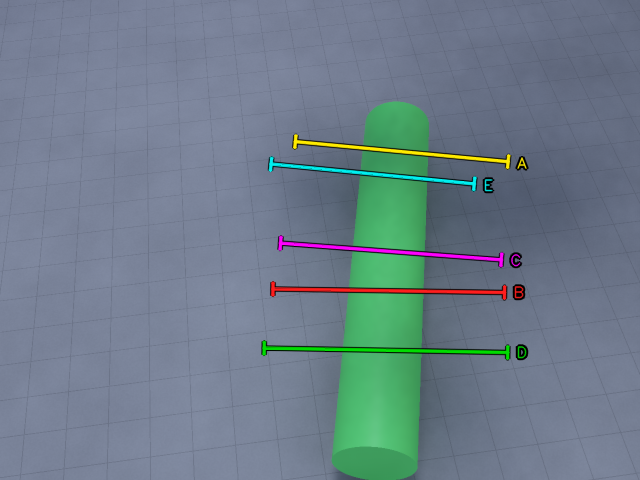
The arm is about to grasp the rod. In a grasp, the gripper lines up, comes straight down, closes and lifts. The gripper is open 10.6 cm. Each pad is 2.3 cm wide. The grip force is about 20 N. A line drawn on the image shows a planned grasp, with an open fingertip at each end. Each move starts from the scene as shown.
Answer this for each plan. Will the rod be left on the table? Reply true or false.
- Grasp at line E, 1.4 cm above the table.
false
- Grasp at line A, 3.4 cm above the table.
true
